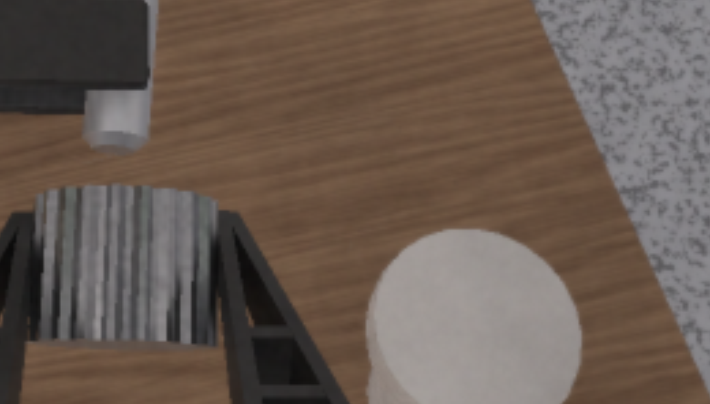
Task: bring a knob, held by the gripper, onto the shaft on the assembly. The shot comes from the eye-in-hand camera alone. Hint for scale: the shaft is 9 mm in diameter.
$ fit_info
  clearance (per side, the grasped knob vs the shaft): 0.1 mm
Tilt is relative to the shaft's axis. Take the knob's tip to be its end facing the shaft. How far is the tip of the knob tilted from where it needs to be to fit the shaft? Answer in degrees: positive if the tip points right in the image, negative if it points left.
-2.7°
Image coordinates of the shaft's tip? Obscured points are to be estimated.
(114, 150)
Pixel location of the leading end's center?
(126, 201)
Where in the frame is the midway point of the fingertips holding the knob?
(125, 230)
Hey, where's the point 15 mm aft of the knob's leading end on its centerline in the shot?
(122, 320)
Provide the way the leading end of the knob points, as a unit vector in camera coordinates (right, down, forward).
[0.03, -0.94, 0.34]
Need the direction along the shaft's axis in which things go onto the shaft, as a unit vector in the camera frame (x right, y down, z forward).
[0.08, -0.94, 0.34]
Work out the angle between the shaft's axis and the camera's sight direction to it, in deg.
77.5°
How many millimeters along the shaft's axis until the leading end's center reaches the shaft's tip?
7.1 mm
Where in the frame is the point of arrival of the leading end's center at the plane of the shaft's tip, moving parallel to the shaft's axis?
(131, 148)
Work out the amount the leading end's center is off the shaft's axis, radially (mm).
2.9 mm
